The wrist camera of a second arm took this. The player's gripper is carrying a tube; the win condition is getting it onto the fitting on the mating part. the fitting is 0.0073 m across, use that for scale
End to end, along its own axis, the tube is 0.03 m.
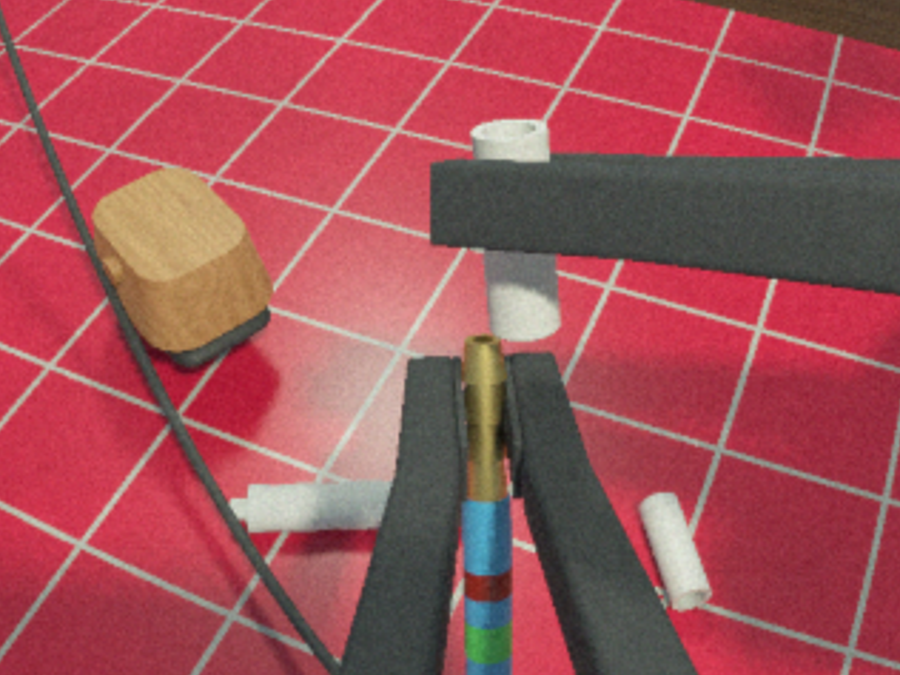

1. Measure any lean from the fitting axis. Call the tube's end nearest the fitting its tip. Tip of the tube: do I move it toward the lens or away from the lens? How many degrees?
Toward the lens, 8°

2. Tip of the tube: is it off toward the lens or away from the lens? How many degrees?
Away from the lens, 8°

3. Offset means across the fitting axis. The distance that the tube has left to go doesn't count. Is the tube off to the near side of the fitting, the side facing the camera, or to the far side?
near
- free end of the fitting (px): (482, 339)
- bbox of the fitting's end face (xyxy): [464, 333, 500, 345]
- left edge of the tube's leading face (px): (489, 328)
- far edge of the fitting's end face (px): (482, 333)
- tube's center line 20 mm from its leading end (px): (515, 199)
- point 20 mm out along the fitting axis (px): (478, 212)
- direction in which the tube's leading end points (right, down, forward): [0.12, 0.91, 0.39]
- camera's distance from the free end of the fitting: 17.1 cm
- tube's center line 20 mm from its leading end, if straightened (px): (522, 194)
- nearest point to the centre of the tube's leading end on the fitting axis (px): (482, 316)
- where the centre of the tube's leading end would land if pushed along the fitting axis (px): (525, 349)
